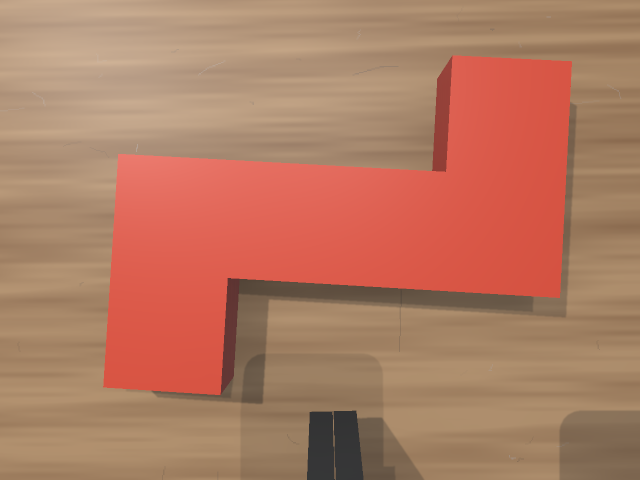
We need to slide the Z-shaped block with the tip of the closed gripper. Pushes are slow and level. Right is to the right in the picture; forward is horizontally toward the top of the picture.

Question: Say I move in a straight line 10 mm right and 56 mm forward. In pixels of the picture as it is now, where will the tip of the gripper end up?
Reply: (377, 197)

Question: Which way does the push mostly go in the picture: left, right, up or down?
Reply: up

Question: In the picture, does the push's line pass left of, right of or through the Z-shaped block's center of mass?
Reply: Right of it

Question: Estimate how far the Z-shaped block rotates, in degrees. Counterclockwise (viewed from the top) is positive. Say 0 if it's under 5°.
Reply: 12
